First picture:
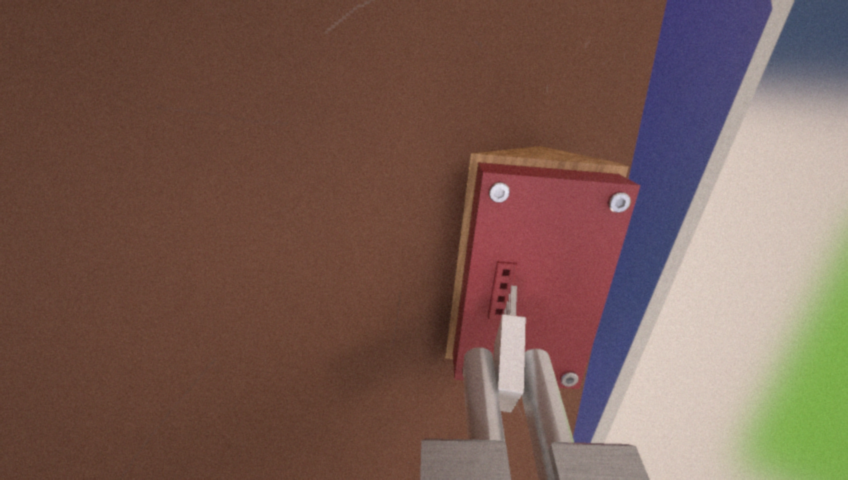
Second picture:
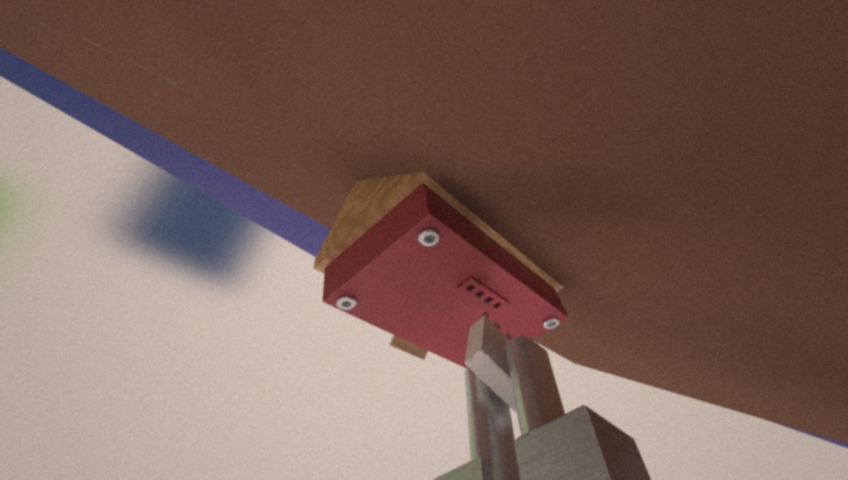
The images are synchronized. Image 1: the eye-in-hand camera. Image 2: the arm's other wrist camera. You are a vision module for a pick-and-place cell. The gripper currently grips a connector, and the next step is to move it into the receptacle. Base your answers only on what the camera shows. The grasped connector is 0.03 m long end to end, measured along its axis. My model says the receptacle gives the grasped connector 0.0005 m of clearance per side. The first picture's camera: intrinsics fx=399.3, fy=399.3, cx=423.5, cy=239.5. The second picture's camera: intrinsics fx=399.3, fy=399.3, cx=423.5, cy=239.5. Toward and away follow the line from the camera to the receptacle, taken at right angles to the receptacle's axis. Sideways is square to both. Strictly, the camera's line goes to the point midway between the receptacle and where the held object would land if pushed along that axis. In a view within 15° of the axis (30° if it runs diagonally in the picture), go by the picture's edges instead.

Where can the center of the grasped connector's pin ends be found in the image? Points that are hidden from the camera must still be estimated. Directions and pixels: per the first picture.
x=510, y=299

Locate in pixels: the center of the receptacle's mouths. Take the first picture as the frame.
x=502, y=293

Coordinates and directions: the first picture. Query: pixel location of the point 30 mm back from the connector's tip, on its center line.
x=505, y=400

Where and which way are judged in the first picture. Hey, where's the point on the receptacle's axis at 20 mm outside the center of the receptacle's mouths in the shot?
x=513, y=328

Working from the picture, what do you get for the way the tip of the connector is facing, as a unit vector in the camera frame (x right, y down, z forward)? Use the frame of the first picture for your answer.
[0.16, -0.81, 0.56]

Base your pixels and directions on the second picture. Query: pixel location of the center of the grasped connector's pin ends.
x=502, y=329

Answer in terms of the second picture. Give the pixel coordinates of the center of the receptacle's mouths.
x=484, y=297

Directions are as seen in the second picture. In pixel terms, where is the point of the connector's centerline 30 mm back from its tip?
x=502, y=384

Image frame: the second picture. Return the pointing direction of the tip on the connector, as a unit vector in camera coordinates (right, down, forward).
[0.18, -0.25, 0.95]

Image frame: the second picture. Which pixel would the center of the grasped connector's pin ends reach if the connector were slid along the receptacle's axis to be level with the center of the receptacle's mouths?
x=493, y=302

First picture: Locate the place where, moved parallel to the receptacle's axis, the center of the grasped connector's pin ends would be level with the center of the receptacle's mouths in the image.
x=504, y=281

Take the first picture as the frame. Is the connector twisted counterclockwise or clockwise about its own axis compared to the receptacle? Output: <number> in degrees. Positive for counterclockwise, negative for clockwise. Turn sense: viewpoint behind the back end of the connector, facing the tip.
3.7

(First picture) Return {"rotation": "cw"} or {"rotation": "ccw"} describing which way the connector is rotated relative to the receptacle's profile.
{"rotation": "ccw"}

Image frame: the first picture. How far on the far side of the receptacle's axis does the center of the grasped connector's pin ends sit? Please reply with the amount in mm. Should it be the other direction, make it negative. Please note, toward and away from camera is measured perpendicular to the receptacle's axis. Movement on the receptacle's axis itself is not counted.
-4.3

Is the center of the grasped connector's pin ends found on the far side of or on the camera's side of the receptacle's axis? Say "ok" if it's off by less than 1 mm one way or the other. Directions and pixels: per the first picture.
camera's side

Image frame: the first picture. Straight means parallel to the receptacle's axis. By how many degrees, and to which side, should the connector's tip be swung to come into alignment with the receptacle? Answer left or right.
18.7 degrees, left

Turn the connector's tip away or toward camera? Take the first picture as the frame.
away

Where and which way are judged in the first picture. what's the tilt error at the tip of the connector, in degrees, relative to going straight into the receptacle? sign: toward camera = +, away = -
+27.9°
